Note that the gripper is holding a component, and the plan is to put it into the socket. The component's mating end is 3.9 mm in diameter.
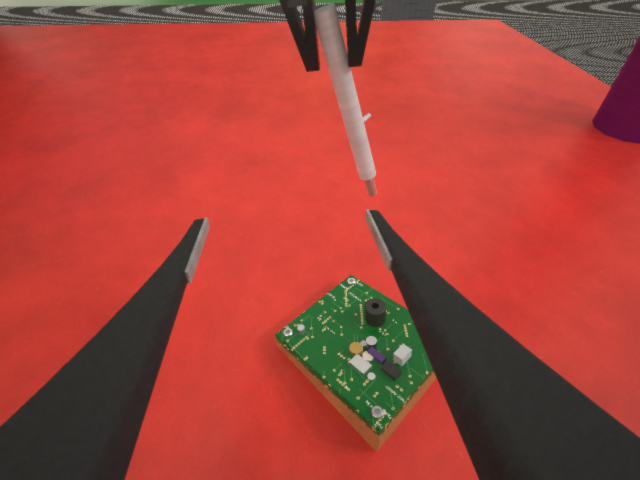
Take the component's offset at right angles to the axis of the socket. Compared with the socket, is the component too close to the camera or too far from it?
Too far
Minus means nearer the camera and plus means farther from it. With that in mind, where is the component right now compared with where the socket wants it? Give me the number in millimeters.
+3.4 mm
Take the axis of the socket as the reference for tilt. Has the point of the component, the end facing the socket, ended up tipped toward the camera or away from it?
Away from it
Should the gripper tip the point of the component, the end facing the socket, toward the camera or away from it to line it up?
Toward the camera
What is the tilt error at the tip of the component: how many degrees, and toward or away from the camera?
7° away from the camera
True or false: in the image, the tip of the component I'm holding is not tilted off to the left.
True
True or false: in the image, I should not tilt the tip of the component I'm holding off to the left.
False
